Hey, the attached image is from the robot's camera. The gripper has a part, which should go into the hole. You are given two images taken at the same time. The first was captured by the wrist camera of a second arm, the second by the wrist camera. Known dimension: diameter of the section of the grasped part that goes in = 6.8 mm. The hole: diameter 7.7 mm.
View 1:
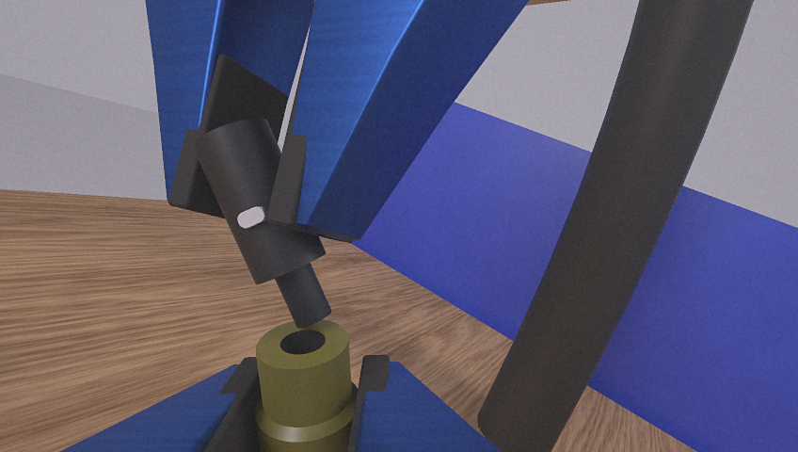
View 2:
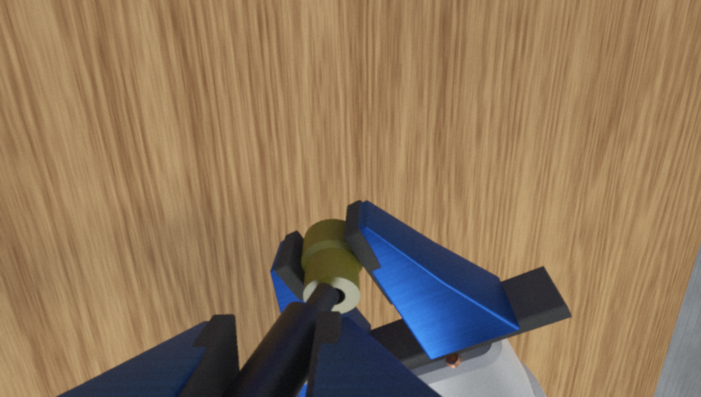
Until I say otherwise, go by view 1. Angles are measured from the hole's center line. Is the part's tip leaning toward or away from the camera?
It's leaning toward the camera.
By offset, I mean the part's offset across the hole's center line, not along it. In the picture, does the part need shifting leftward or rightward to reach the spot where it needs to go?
It needs shifting leftward.
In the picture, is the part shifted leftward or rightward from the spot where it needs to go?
It's shifted rightward.
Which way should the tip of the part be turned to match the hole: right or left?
Left
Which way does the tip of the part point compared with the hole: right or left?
Right
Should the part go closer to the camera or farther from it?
Closer
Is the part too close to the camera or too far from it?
Too far
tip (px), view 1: x=314, y=319
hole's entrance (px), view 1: x=303, y=341
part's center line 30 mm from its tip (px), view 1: x=245, y=165
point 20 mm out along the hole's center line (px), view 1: x=292, y=231
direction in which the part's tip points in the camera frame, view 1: [0.40, 0.92, 0.07]
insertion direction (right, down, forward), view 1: [0.02, 0.95, 0.30]
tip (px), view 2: x=328, y=291
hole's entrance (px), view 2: x=331, y=296
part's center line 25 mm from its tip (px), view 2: x=275, y=373
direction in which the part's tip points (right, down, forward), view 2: [0.42, -0.54, 0.73]
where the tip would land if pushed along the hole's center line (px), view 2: x=328, y=286
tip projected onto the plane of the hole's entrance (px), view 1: x=315, y=329
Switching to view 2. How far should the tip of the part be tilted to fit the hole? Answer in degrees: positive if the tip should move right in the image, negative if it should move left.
-26°
